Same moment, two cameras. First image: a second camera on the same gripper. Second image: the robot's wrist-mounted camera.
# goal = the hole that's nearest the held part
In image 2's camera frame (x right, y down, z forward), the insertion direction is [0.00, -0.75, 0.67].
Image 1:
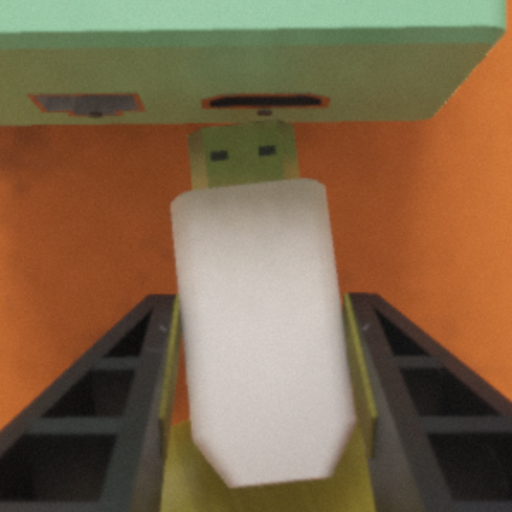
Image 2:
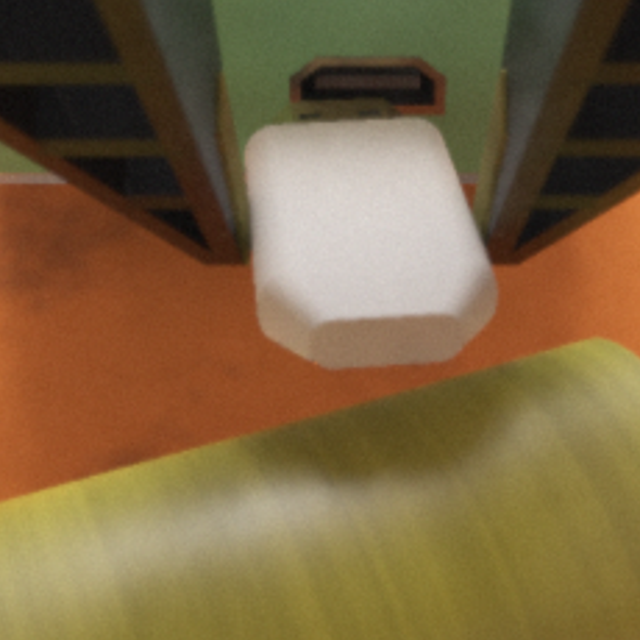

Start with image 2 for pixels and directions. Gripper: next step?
Swing the held part's back end 6° left and 13° away from the camera, pivoting on its tip. Shift the held part 3 mm right and 2 mm towards the camera. Then push it straight in.

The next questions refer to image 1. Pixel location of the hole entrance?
[265, 100]

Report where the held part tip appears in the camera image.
[239, 130]

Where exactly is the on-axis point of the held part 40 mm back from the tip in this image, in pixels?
[274, 432]

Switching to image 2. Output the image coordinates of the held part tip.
[336, 119]

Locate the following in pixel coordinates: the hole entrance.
[367, 85]

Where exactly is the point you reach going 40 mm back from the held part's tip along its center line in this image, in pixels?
[378, 304]

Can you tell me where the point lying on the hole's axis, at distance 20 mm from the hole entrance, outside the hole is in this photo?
[368, 203]

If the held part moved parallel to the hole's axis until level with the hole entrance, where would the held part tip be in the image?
[336, 101]

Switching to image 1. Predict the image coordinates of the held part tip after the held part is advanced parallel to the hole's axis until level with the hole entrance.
[239, 105]

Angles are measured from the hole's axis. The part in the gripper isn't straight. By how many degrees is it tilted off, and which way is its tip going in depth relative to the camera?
13°, tip away from the camera

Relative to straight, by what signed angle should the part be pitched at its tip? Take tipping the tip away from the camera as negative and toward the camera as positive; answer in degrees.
+13°
